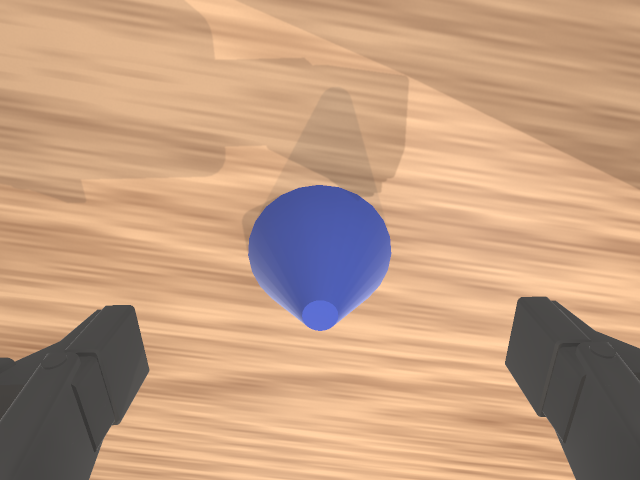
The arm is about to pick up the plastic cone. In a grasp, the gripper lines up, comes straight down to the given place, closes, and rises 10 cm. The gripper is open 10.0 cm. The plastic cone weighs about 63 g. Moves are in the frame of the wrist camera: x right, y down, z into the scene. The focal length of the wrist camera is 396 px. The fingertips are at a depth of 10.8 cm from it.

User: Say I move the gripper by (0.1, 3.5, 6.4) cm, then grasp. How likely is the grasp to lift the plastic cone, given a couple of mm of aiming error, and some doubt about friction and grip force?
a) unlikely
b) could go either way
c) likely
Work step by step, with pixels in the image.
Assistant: Open fingertips: (210, 381) and (440, 377)
Their height above the table: 3.2 cm
Way in: clear.
Between the pads: nothing. They close 1.9 cm to the side of it.
Answer: a
